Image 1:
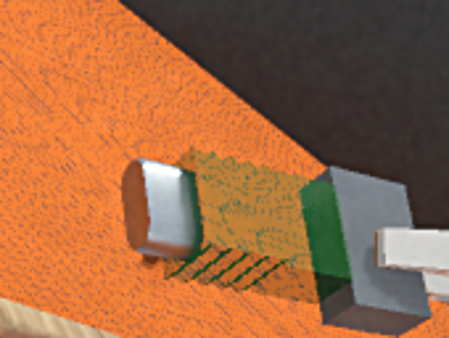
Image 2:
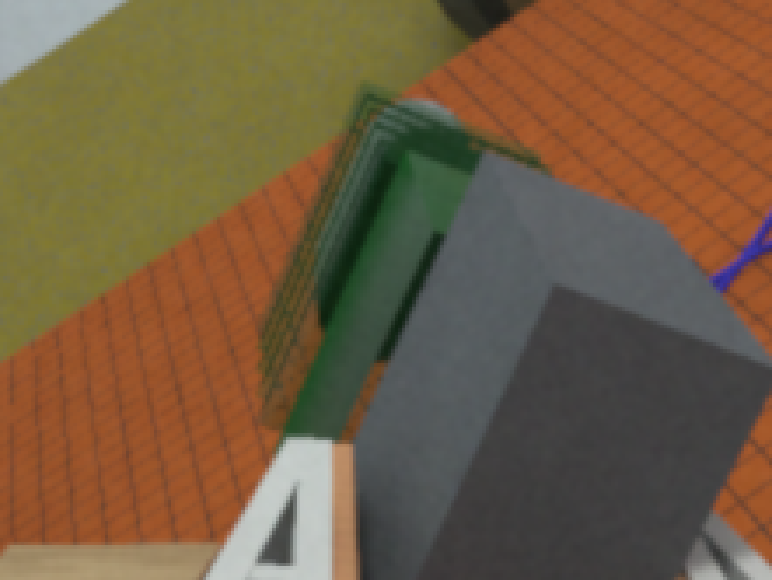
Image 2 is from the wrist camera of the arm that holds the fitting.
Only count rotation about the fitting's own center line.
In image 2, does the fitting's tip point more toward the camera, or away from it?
away

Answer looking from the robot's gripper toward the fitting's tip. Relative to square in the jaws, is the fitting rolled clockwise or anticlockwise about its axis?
clockwise

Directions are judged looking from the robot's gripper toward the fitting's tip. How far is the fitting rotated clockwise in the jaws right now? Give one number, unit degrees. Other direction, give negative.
16.5

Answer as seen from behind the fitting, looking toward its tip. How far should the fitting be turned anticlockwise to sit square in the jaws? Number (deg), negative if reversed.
16.5

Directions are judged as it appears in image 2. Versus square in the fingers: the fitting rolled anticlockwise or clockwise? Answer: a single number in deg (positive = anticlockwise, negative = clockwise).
-16.5
